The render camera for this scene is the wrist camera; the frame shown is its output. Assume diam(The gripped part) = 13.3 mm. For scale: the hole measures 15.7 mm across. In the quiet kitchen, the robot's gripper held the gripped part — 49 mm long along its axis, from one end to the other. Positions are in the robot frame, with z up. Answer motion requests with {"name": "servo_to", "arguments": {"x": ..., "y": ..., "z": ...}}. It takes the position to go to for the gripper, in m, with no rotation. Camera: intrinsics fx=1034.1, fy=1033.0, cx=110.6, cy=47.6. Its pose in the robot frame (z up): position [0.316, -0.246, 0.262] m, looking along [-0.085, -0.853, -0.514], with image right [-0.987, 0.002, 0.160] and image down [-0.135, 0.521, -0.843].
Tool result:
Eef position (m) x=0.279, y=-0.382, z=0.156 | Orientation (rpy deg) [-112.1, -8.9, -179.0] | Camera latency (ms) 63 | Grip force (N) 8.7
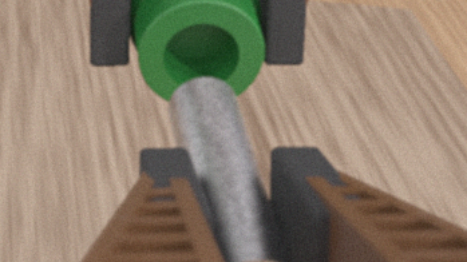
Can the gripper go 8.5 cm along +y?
{"name": "servo_to", "arguments": {"x": 0.279, "y": -0.297, "z": 0.156}}

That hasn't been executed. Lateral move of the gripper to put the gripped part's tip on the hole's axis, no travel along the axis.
{"name": "servo_to", "arguments": {"x": 0.278, "y": -0.382, "z": 0.157}}
